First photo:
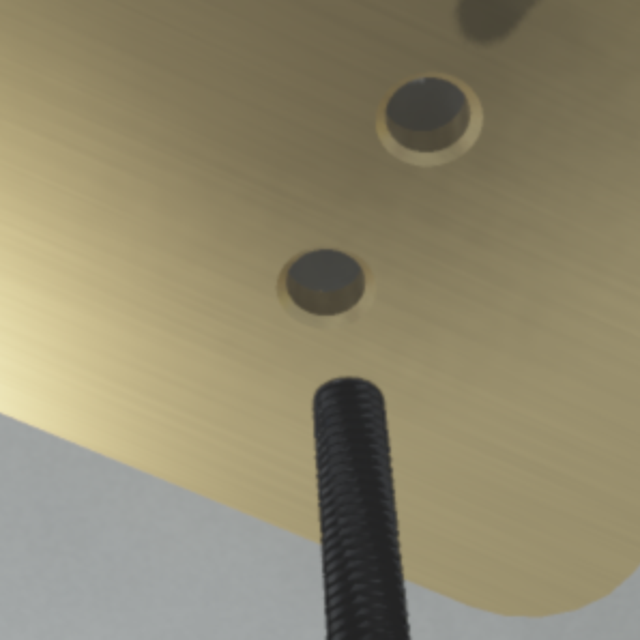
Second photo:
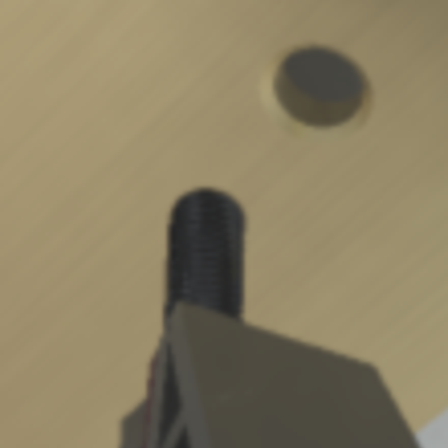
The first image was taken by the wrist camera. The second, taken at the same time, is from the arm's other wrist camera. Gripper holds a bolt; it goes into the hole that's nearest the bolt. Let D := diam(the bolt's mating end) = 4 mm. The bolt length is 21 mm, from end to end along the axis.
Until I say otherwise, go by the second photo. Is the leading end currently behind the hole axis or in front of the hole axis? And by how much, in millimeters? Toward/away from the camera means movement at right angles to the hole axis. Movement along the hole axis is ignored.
In front, 0.3 mm

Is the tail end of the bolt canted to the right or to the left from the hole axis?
Right

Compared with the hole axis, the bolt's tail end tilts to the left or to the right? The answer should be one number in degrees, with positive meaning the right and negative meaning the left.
11.7
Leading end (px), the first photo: [348, 398]
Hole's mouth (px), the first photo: [326, 288]
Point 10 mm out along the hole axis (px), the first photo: [332, 382]
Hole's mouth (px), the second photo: [316, 93]
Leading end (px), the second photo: [207, 217]
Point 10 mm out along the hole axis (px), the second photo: [279, 188]
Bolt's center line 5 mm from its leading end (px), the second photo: [204, 275]
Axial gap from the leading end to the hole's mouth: 15.3 mm
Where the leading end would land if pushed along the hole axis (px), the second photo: [268, 69]
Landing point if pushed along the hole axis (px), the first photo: [335, 249]

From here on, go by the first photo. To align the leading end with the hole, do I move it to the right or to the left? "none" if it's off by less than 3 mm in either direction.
none

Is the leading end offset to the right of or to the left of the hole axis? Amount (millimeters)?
Right, 0.8 mm
